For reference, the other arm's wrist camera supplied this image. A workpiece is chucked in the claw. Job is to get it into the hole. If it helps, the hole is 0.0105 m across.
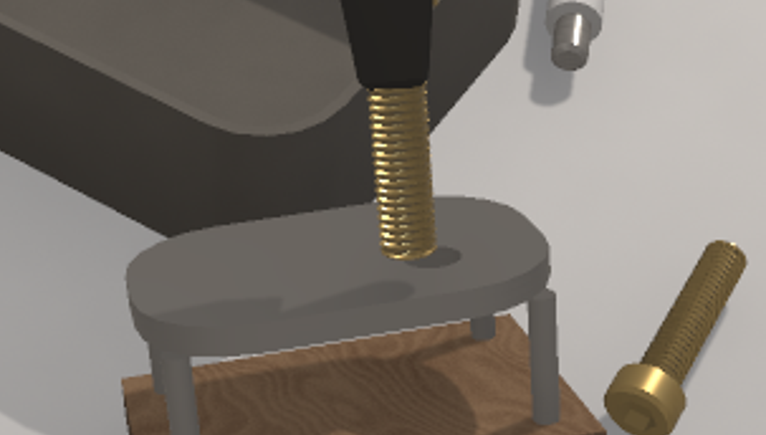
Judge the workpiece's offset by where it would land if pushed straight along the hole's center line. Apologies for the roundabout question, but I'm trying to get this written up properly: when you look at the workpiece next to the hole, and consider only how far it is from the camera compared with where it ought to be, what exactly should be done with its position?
Move it farther from the camera
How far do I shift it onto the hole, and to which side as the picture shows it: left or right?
4.0 mm to the right
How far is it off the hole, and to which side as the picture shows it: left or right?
4.0 mm to the left
